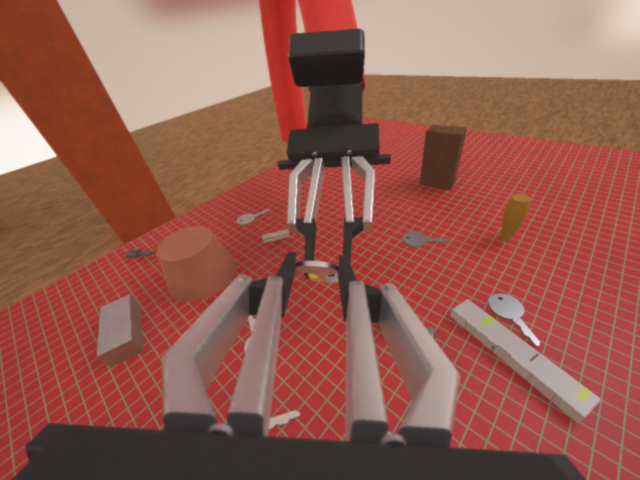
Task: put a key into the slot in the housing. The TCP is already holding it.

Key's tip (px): (325, 279)
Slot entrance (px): (330, 274)
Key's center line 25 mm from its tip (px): (320, 272)
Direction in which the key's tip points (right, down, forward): [0.17, 0.31, 0.93]
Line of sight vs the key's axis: 13°
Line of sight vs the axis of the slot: 9°
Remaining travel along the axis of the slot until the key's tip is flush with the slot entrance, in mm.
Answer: Unclear when looking along the axis: roughly 0 to 4 mm. A look from the side would settle it.
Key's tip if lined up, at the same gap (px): (330, 274)
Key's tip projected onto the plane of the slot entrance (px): (325, 279)
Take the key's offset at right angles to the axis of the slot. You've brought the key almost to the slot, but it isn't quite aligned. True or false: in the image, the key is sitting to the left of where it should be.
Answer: True
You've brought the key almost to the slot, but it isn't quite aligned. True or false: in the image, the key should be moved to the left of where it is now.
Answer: False
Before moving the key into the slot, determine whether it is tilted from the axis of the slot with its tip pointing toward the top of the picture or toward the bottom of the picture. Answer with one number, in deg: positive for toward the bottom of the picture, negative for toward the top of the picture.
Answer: 6
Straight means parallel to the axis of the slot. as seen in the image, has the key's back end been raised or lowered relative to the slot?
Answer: it's been raised.
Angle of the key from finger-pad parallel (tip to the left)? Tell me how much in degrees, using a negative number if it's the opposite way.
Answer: -11
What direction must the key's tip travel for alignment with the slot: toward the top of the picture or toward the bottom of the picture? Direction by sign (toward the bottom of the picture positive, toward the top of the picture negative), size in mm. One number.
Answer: -3.4
